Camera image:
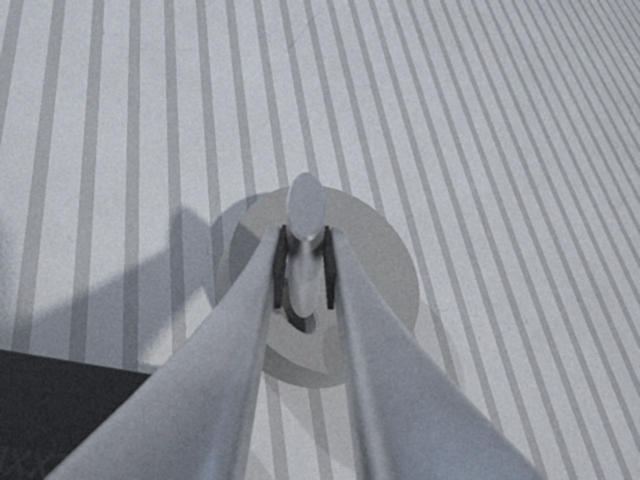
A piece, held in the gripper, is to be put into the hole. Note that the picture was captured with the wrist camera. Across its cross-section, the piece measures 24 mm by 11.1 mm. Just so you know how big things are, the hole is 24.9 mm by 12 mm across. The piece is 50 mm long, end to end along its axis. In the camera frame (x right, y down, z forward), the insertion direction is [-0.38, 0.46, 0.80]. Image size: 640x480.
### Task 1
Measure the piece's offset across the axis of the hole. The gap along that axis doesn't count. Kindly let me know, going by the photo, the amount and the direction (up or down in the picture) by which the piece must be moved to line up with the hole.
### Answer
Down, 1.4 mm
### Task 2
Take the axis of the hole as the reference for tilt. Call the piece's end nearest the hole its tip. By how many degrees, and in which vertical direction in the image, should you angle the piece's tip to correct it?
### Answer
3° up
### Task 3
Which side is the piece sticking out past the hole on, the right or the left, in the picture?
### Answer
left
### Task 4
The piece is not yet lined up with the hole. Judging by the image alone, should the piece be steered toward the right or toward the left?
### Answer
Toward the right
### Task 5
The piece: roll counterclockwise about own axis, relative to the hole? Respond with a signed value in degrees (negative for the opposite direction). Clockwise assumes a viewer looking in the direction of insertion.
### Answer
-41
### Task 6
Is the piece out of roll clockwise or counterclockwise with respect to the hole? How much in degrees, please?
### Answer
41° clockwise
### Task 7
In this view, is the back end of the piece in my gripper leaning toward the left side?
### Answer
Yes
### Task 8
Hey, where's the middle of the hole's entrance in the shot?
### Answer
x=294, y=305
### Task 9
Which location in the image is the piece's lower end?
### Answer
x=304, y=287
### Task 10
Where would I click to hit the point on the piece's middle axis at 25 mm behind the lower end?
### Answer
x=305, y=251
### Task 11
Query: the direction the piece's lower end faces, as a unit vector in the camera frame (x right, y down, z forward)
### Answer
[-0.04, 0.54, 0.84]
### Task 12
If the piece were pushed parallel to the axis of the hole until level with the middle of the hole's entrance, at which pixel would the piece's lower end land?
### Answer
x=291, y=301
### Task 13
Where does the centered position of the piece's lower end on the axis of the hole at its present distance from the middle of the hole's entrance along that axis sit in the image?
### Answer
x=307, y=291
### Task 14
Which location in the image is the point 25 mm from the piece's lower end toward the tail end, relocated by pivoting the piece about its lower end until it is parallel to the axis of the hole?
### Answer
x=331, y=257
